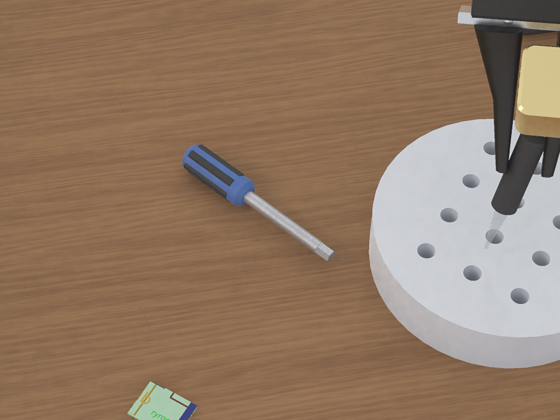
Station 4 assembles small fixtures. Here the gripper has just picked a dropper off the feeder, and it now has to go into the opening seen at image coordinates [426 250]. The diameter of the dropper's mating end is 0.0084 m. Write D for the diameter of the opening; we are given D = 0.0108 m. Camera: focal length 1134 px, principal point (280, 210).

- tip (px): (485, 247)
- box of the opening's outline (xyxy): [417, 243, 435, 258]
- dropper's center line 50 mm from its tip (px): (514, 182)
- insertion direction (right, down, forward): [0.01, 0.58, 0.81]
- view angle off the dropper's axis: 52 deg
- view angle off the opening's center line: 34 deg
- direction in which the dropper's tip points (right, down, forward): [-0.20, 0.75, 0.63]
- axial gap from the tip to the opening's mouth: 7 mm
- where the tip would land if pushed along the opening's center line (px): (484, 254)
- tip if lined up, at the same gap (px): (427, 244)
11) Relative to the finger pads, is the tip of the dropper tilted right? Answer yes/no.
no
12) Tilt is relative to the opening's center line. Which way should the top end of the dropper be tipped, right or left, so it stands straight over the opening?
It should be tipped left.
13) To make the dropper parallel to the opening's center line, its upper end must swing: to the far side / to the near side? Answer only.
near side
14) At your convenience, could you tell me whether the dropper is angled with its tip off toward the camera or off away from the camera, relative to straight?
Toward
